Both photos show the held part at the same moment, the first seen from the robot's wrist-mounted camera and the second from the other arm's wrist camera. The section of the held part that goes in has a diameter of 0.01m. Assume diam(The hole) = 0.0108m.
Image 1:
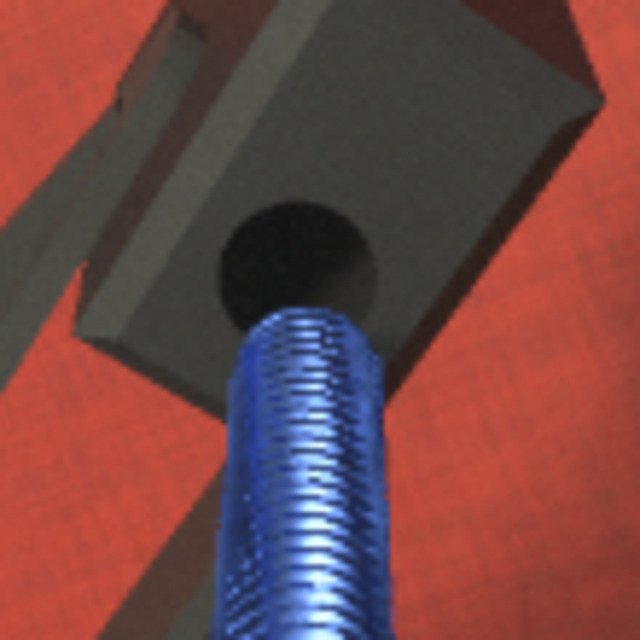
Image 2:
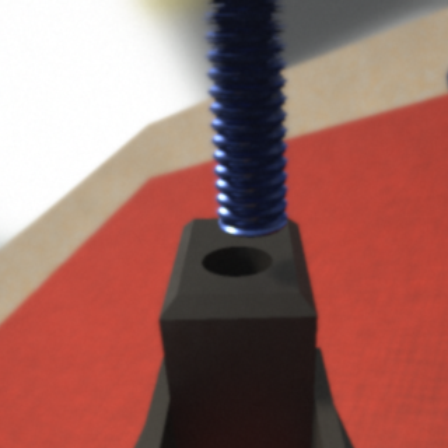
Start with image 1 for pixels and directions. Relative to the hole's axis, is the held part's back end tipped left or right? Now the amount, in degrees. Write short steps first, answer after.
Tip at (307, 373)
30 mm back along its center line: (304, 605)
If it were straight, that would be at (315, 605)
The difference has a component of 11.1 px left
At about 18.3 px/mm, that's 11.1 / 18.3 = 0.6 mm
Its back end leans asin(0.6 / 30) = 1° that way, so its tip points right
Answer: left, 1°
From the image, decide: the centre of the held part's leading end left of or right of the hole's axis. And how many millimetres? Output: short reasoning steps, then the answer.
Tip at (307, 373), hole at (297, 279)
Gap along the axis ≈ 6.8 mm
Pushed straight in, it lands at (306, 331)
Its miss has a component of 7.2 px right
Scale that way ≈ 14.75 px/mm
Offset = 7.2 / 14.75 = 0.5 mm
Answer: right, 0.5 mm
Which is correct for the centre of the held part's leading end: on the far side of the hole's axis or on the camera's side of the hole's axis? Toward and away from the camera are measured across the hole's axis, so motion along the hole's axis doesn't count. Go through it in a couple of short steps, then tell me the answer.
Image 1: tip at (307, 373), hole at (297, 279)
Image 2: tip at (253, 224), hole at (237, 260)
Let g be the gap along the axis, d the offset away from image 1's camera, and s the offset to the right in image 1
s ≈ 0.5 mm
In image 1 it looks 6.0 mm out along the axis: 0.38 g + 0.93 d = 6.0
In image 2 it looks 4.9 mm out along the axis: 0.9 g - 0.36 d + 0.23 s = 4.9
Solving: g = 6.8 mm, d = 3.7 mm
Answer: far side
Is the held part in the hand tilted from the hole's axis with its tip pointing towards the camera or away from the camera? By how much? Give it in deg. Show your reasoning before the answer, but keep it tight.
If it were straight, the held part would be seen about 24° from end-on
It's seen about 24° from end-on
Its back end leans 24 - 24 = 0°
Answer: 0°
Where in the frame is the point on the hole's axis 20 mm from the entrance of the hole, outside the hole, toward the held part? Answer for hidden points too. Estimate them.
(300, 408)
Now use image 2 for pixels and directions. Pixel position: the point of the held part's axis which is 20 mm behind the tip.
(246, 65)
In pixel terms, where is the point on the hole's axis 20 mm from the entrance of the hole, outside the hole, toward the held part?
(231, 121)
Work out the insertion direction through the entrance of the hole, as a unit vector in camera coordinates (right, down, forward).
[0.01, 0.83, 0.55]
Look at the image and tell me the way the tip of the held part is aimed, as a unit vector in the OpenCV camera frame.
[0.02, 0.83, 0.56]
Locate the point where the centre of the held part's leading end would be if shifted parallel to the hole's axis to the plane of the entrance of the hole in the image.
(254, 268)
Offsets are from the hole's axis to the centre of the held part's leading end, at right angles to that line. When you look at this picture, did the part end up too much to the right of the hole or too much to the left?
right
